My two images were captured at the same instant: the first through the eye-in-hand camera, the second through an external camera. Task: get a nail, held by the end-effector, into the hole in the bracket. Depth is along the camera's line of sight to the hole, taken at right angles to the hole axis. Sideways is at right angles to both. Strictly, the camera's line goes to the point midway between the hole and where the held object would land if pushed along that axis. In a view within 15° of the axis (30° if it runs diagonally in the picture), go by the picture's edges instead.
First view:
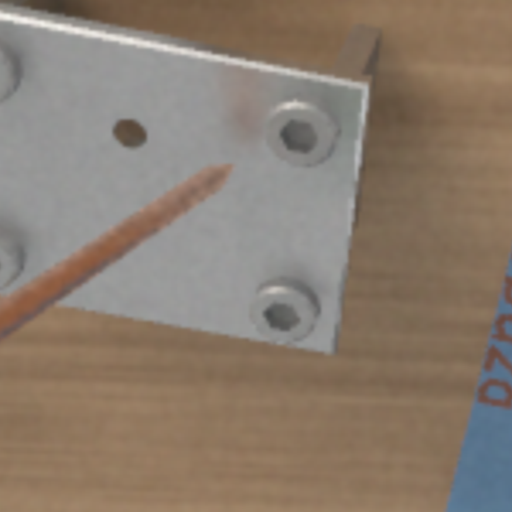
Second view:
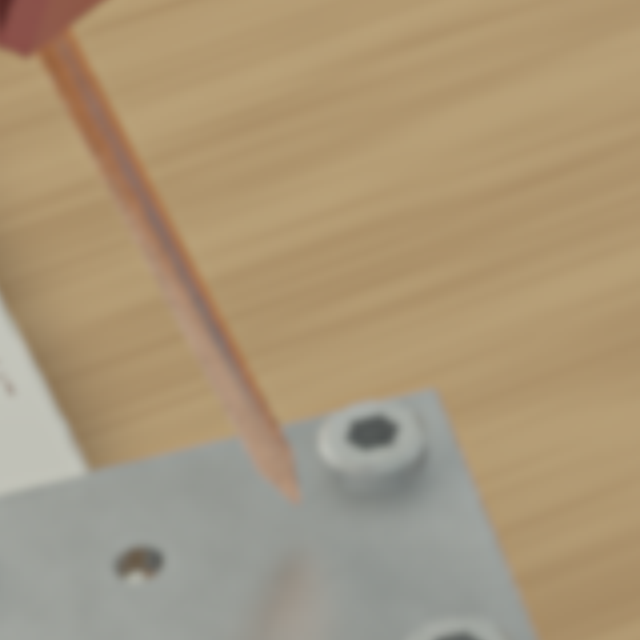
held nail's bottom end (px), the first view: (232, 164)
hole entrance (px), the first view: (129, 133)
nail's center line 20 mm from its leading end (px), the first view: (109, 247)
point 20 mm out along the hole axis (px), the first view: (49, 245)
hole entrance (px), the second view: (139, 563)
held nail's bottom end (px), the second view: (297, 502)
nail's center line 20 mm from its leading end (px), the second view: (173, 268)
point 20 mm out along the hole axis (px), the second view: (94, 321)
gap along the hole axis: 1.9 mm
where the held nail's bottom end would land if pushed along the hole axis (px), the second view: (300, 524)
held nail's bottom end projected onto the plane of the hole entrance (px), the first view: (238, 155)
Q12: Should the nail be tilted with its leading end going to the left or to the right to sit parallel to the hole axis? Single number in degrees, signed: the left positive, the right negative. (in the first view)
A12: 15
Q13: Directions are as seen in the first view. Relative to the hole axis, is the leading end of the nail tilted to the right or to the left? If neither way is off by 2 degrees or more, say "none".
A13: right
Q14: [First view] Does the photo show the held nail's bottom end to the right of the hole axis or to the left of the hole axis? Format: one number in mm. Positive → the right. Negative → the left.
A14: 9.4
